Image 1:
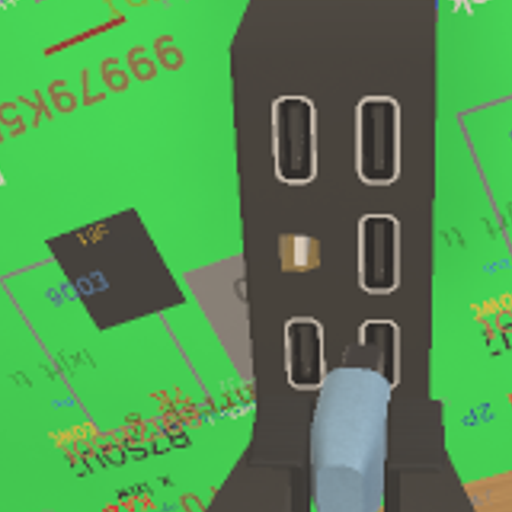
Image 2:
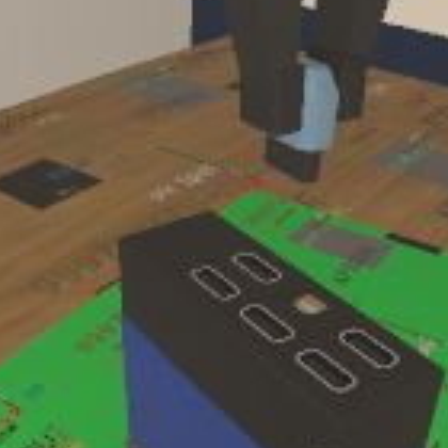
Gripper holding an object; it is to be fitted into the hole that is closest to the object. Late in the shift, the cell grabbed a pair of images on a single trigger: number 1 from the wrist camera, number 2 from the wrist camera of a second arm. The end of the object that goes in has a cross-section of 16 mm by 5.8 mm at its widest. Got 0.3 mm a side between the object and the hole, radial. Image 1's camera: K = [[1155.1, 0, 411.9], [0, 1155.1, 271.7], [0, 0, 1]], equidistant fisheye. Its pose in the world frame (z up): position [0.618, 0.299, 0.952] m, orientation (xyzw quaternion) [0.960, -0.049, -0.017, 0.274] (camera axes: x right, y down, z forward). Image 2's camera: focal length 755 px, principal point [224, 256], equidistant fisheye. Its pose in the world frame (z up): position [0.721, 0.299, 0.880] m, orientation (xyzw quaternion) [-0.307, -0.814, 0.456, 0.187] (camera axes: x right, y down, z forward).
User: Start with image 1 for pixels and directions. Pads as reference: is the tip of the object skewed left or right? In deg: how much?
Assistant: right, 5°
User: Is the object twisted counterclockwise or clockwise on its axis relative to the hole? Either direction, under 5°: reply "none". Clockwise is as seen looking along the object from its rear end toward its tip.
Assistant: none
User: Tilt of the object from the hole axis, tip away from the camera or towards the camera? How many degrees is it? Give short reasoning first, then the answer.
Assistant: If it were straight, the object would be seen about 37° from end-on
It's seen about 38° from end-on
Its rear end leans 38 - 37 = 1° away from the camera, so its tip points towards the camera
=> towards, 1°
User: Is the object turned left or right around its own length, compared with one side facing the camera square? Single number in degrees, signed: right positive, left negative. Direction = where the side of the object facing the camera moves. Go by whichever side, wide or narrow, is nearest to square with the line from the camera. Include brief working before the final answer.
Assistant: Across its tip, its midline runs from [346, 381] to [381, 384]
Square to the camera, that would run from [346, 379] to [381, 386]
So it's rolled about 9° left
=> -9
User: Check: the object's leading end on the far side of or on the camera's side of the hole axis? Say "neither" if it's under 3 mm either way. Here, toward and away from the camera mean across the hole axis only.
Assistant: camera's side
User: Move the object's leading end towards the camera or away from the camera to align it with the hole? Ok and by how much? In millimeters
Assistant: away, 4.0 mm
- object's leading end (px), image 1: [363, 383]
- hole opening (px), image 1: [378, 254]
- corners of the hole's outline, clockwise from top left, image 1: [362, 217], [395, 217], [395, 289], [363, 289]
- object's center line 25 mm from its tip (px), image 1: [342, 488]
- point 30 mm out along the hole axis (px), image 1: [373, 342]
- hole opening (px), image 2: [266, 322]
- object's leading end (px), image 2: [290, 170]
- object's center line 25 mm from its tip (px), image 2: [303, 70]
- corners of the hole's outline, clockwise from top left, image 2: [239, 312], [257, 305], [294, 333], [276, 341]
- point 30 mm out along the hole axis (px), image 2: [272, 227]
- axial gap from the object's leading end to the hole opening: 47.1 mm
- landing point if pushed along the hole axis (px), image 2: [278, 329]
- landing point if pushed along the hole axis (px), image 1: [374, 235]
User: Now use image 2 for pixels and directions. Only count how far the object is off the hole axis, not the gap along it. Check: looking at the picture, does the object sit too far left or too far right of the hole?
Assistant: Too far right
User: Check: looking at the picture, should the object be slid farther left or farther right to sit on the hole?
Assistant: Farther left
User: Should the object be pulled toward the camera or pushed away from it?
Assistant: pushed
